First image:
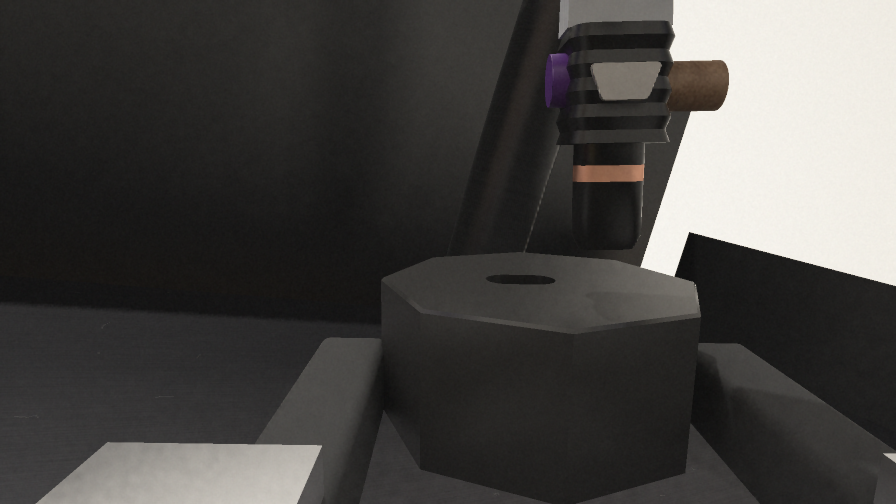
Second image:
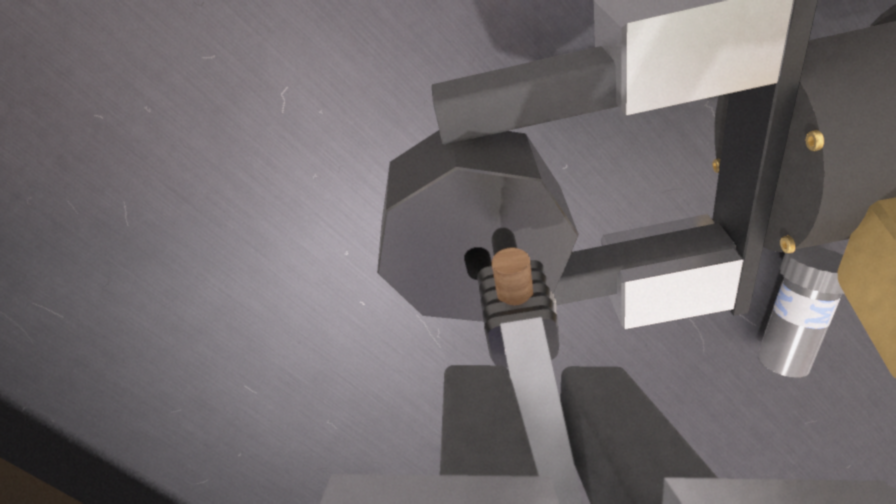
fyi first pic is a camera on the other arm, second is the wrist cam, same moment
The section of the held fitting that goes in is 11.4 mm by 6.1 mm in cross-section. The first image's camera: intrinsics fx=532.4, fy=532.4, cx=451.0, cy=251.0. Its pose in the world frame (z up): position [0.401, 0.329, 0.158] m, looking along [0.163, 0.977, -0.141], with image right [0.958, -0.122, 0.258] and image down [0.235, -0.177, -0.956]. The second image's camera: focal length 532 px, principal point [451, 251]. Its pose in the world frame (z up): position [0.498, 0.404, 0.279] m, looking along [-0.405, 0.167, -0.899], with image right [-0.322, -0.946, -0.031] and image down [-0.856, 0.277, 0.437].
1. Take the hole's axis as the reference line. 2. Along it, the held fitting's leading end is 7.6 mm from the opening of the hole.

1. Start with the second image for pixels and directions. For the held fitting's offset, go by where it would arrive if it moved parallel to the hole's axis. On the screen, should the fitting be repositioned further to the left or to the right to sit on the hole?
It should be repositioned further to the left.
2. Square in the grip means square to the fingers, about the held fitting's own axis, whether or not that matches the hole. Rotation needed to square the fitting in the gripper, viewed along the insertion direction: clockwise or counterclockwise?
Clockwise
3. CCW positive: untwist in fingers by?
-10°
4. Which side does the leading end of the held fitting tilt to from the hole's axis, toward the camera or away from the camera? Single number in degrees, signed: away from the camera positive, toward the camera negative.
-2
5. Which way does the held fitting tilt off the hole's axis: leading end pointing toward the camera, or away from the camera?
Toward
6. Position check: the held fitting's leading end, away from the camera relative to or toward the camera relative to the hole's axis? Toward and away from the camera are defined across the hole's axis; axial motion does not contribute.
Toward
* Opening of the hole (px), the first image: [520, 279]
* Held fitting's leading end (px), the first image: [605, 247]
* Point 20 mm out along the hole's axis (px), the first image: [524, 170]
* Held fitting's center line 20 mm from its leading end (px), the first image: [609, 125]
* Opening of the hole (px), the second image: [478, 264]
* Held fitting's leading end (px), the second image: [503, 240]
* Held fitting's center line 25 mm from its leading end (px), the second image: [517, 311]
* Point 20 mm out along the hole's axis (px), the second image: [485, 314]
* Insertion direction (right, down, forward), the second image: [-0.05, -0.63, 0.77]
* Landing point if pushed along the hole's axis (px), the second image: [499, 223]
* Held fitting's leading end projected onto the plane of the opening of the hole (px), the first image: [602, 291]
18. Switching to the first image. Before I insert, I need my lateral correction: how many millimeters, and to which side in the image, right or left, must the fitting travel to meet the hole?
14 mm, left
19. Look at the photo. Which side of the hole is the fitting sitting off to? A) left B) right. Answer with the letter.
B
